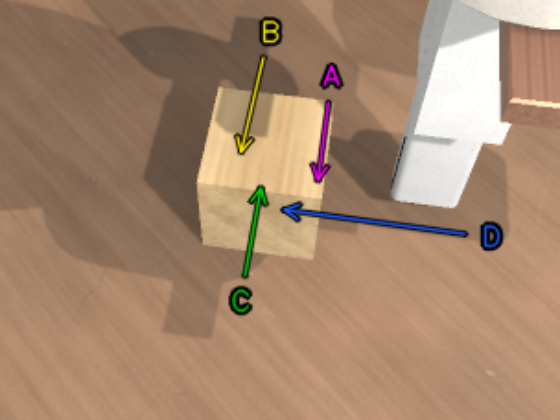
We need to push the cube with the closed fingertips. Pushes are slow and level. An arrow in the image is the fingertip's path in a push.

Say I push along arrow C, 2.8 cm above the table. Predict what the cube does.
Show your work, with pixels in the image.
The push goes from (245, 276) to (260, 188).
In the image, it goes mostly up.
The center of mass is at (266, 175). Projected to the push's height, it's at (267, 154).
The push's line passes through the center of mass.
Pushing up, through the center of mass, slides it with almost no turn.
Answer: It slides along with almost no turn.
